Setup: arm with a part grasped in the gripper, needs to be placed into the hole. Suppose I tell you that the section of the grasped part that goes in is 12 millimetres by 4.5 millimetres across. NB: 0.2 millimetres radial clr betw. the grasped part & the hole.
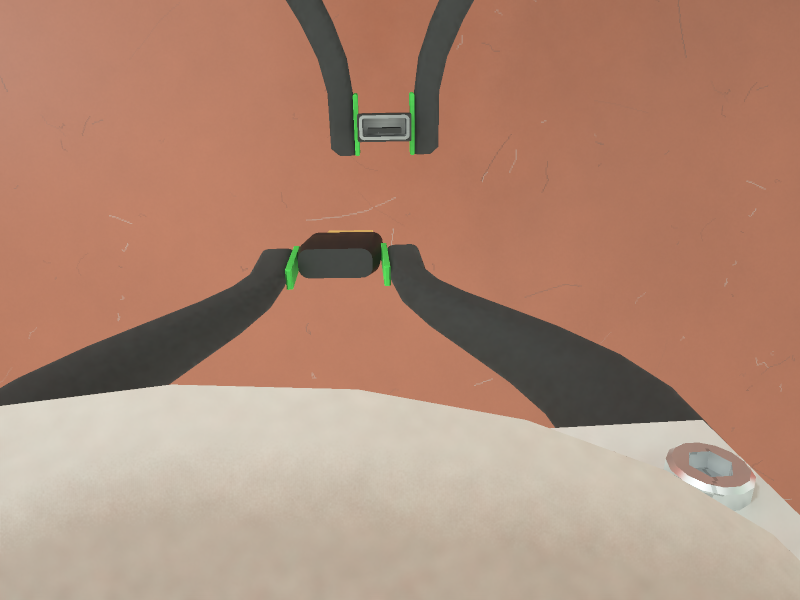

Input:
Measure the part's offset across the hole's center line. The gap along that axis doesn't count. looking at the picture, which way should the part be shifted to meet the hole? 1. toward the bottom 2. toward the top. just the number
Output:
2

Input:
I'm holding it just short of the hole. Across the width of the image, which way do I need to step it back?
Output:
To the right.

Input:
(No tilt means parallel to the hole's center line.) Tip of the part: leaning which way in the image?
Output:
Right

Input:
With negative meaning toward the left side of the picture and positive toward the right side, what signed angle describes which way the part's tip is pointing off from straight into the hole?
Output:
+2.8°

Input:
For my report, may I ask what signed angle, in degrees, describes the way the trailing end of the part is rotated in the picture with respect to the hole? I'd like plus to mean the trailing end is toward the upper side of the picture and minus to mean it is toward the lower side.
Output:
+3.1°
